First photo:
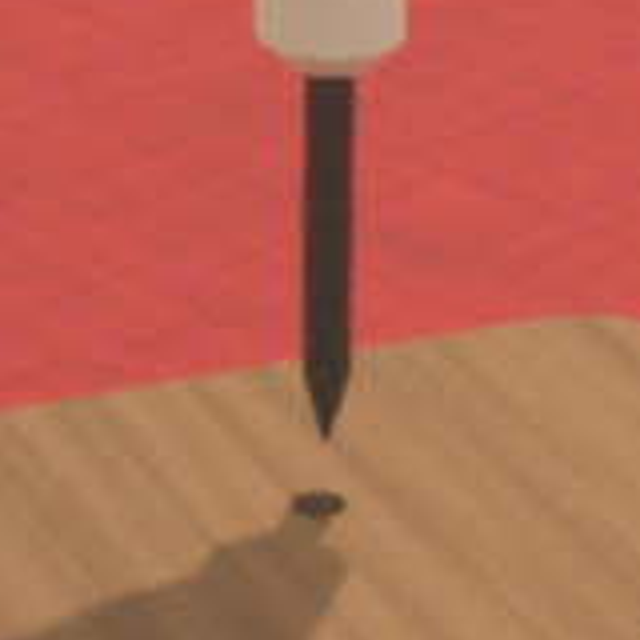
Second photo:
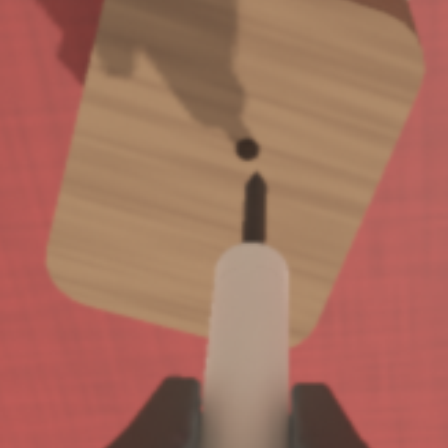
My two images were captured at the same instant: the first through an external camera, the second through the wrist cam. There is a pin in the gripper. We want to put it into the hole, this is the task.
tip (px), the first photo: x=325, y=439
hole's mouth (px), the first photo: x=319, y=504
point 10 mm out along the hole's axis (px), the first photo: x=321, y=381
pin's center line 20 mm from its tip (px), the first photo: x=328, y=186
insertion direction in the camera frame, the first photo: [-0.06, 0.86, 0.50]
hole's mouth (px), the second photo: x=247, y=149
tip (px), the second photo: x=256, y=171
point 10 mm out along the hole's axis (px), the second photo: x=245, y=177
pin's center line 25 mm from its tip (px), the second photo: x=253, y=250
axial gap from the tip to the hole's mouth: 4 mm
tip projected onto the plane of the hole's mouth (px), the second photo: x=257, y=161
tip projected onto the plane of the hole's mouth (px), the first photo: x=324, y=487
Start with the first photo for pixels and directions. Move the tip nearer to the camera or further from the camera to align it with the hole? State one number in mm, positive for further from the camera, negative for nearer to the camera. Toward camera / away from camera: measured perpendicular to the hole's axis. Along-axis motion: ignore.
-3
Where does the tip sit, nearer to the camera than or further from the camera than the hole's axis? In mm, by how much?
3 mm further
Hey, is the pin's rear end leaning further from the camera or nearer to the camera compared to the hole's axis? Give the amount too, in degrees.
0°
